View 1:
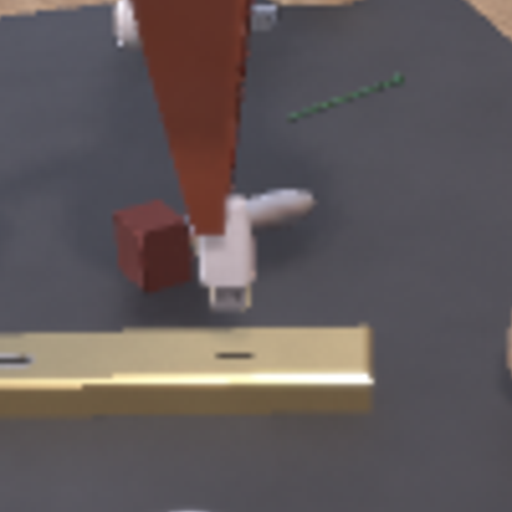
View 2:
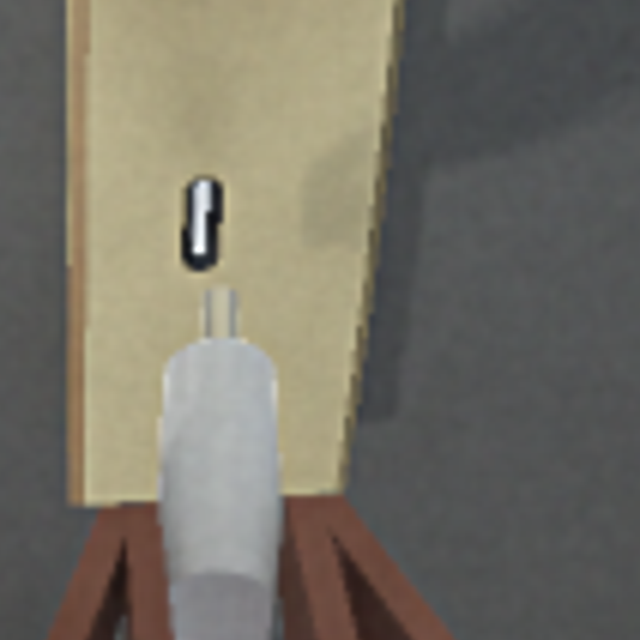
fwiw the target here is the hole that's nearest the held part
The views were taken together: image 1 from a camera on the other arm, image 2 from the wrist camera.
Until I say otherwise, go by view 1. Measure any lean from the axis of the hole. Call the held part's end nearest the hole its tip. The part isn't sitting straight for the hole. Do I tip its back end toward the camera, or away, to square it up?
Away
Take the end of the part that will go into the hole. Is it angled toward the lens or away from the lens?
Away from the lens
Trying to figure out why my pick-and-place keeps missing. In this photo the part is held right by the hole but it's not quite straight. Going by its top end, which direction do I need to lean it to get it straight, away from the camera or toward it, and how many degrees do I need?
Away from the camera, 6°
